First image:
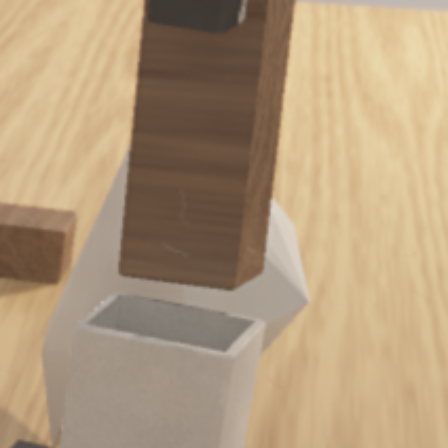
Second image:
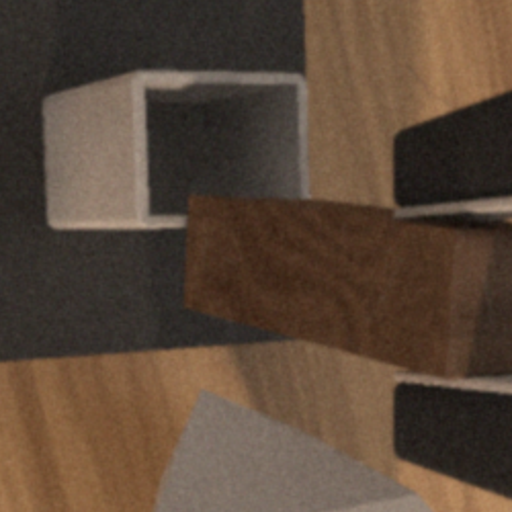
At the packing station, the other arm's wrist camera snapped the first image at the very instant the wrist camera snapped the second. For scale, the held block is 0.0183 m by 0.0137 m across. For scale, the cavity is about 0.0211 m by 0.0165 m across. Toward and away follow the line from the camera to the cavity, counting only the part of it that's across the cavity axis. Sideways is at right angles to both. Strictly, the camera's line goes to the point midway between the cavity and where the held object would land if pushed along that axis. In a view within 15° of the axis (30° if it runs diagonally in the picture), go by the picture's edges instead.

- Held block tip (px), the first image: [190, 276]
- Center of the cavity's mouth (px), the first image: [170, 322]
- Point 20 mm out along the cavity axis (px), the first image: [189, 195]
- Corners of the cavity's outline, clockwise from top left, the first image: [84, 324], [120, 294], [255, 320], [225, 352]
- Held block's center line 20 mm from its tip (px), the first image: [203, 149]
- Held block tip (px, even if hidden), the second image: [250, 251]
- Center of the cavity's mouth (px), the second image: [225, 148]
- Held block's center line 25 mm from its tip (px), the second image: [357, 271]
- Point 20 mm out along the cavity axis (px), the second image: [295, 140]
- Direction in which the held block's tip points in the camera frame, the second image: [-0.52, -0.11, 0.85]
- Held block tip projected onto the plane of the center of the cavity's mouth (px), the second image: [238, 251]
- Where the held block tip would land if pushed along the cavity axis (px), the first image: [186, 297]
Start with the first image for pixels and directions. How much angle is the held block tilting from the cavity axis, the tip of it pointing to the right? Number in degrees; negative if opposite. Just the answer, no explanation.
2
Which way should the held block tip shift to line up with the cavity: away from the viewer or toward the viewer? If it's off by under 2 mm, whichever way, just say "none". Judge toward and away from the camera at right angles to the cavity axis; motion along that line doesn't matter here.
Toward
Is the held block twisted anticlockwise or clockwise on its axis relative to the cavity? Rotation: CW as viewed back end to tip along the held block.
Clockwise
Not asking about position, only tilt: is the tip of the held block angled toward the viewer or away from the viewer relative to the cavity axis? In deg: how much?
5° toward
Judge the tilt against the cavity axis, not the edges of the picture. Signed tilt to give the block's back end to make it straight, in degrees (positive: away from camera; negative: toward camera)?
-5°
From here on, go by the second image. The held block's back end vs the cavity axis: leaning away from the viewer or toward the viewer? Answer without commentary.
Away
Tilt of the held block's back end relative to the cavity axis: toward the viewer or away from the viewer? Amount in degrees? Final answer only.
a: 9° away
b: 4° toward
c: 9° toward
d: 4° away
d
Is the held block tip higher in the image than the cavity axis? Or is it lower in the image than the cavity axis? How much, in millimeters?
13 mm lower
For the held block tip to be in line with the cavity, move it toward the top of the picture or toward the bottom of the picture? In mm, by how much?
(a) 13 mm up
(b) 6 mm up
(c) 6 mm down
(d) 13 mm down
a
